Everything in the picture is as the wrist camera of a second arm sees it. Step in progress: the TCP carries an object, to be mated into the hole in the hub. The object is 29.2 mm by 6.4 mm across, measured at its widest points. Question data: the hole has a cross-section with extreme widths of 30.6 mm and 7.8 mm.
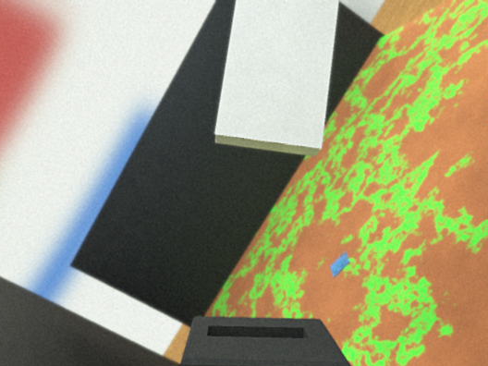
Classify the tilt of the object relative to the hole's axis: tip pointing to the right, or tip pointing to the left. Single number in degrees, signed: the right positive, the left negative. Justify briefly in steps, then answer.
Tip at (266, 145)
30 mm back along its center line: (279, 48)
If it were straight, that would be at (268, 33)
The difference has a component of 12.6 px to the right
At about 3.6 px/mm, that's 12.6 / 3.6 = 3.5 mm
Its tail end leans asin(3.5 / 30) = 7° that way, so its tip points to the left
=> -7

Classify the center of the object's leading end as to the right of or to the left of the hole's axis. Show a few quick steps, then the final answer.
Tip at (266, 145), hole at (256, 331)
Gap along the axis ≈ 56.4 mm
Pushed straight in, it lands at (262, 338)
Its miss has a component of 6.3 px to the right
Scale that way ≈ 3.31 px/mm
Offset = 6.3 / 3.31 = 1.9 mm
=> Right

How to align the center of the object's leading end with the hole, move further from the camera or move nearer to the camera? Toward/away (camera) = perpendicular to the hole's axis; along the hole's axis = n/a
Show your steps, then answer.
Tip at (266, 145), hole at (256, 331)
Gap along the axis ≈ 56.4 mm
Pushed straight in, it lands at (262, 338)
Its miss has a component of 6.1 px nearer to the camera
Scale that way ≈ 1.39 px/mm
Offset = 6.1 / 1.39 = 4.4 mm
=> Further

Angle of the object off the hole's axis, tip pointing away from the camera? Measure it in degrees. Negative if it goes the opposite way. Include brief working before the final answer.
If it were straight, the object would be seen about 96° from end-on
It's seen about 111° from end-on
Its tail end leans 111 - 96 = 15° further from the camera, so its tip points nearer to the camera
=> -15

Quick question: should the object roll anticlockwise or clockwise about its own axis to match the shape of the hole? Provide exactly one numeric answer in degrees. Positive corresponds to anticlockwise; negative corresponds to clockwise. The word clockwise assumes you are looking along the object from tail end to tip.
0

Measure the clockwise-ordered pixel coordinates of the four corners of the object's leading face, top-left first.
(214, 134), (321, 149), (315, 156), (215, 143)

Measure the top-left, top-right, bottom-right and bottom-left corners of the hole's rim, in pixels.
(208, 325), (303, 327), (309, 338), (206, 336)

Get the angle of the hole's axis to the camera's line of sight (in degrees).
67°

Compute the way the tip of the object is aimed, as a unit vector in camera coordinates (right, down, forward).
[-0.15, 0.98, -0.13]
